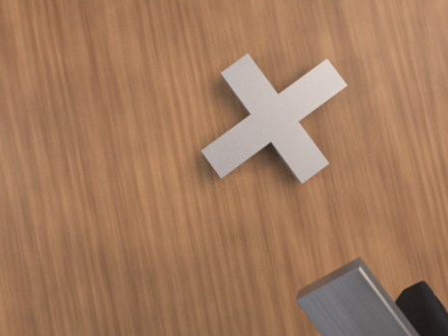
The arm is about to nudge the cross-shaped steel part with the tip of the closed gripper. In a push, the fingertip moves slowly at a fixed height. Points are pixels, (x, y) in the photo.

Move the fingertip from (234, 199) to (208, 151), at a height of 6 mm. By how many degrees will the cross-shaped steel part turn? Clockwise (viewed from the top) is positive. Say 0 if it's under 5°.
22
